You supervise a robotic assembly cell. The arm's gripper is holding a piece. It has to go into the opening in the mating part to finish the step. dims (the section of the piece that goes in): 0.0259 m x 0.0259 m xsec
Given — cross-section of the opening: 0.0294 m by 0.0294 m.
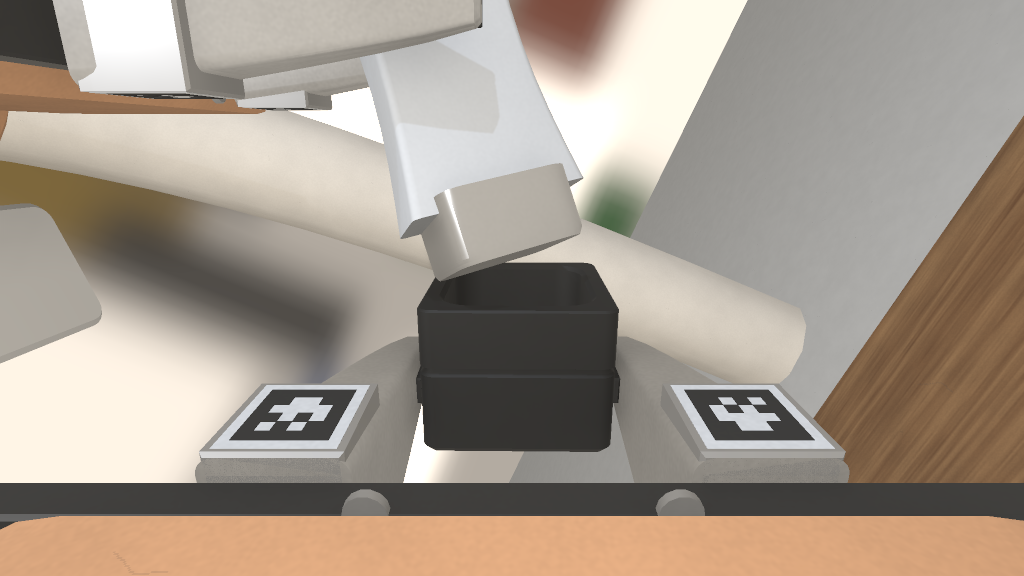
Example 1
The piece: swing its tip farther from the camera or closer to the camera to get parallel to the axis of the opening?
Farther

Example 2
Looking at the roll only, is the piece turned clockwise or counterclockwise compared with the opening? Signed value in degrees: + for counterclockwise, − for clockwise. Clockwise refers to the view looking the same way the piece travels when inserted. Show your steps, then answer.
Across its tip, its midline runs from [449, 276] to [559, 242]
Matched to the opening, that would run from [448, 277] to [566, 239]
So it's rolled about 24° counterclockwise
So: 24

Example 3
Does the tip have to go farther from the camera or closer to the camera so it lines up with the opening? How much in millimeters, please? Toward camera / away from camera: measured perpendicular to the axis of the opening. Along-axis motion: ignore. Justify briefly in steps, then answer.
Tip at [506, 258], opening at [517, 282]
Gap along the axis ≈ 6.8 mm
Pushed straight in, it lands at [506, 291]
Its miss has a component of 8.5 px closer to the camera
Scale that way ≈ 1.36 px/mm
Offset = 8.5 / 1.36 = 6.2 mm
So: Farther, 6.2 mm

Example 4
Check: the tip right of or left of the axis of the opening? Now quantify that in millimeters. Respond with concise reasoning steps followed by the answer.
Tip at [506, 258], opening at [517, 282]
Gap along the axis ≈ 6.8 mm
Pushed straight in, it lands at [506, 291]
Its miss has a component of 10.9 px left
Scale that way ≈ 4.79 px/mm
Offset = 10.9 / 4.79 = 2.3 mm
So: Left, 2.3 mm

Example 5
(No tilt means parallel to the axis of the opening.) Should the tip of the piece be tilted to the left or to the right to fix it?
The tip should be tilted to the left.

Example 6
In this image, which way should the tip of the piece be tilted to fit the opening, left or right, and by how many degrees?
Left, 18 degrees

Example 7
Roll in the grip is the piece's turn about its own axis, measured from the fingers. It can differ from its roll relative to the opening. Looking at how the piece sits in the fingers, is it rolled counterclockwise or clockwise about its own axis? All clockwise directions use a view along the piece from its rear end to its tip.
Counterclockwise
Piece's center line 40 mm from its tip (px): [445, 67]
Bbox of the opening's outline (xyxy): [439, 265, 596, 304]
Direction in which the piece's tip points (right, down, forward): [0.31, 0.95, 0.01]
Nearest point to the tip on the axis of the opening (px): [518, 251]
